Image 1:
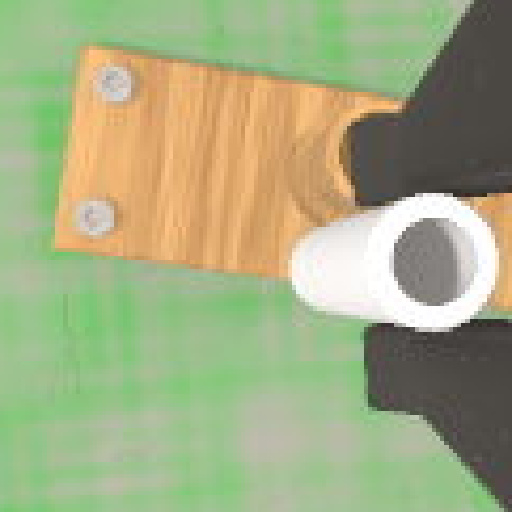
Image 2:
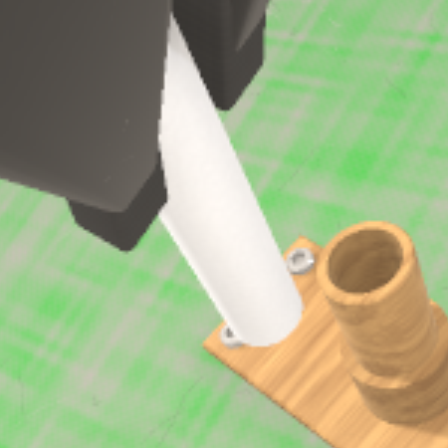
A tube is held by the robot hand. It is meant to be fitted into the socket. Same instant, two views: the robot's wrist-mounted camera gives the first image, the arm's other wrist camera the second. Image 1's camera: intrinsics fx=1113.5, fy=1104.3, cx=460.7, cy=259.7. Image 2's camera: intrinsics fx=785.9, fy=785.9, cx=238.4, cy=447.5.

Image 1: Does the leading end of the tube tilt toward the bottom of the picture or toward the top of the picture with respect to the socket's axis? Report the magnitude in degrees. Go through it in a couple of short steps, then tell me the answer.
Leading end at [333, 268]
50 mm back along its center line: [432, 261]
If it were straight, that would be at [409, 278]
The difference has a component of 16.3 px toward the top of the picture
At about 12.91 px/mm, that's 16.3 / 12.91 = 1.3 mm
Its tail end leans asin(1.3 / 50) = 1° that way, so its leading end points toward the bottom of the picture
Answer: 1° down
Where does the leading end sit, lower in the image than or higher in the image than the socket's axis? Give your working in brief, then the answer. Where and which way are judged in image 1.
Leading end at [333, 268], socket at [382, 154]
Gap along the axis ≈ 3.0 mm
Pushed straight in, it lands at [330, 268]
Its miss has a component of 114.0 px toward the bottom of the picture
Scale that way ≈ 8.03 px/mm
Offset = 114.0 / 8.03 = 14.2 mm
Answer: lower
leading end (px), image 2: [265, 313]
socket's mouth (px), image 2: [364, 260]
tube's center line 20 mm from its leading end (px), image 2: [216, 222]
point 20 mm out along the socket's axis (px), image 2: [326, 162]
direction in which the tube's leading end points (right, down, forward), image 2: [0.32, 0.39, 0.87]
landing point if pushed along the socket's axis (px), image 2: [272, 324]
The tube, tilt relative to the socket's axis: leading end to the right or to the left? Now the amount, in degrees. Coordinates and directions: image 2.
2° left
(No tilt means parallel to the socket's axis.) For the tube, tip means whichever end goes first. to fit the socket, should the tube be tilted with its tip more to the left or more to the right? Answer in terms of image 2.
right
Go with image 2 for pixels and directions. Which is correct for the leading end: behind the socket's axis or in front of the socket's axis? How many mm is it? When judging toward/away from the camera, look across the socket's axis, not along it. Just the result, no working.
2.5 mm in front
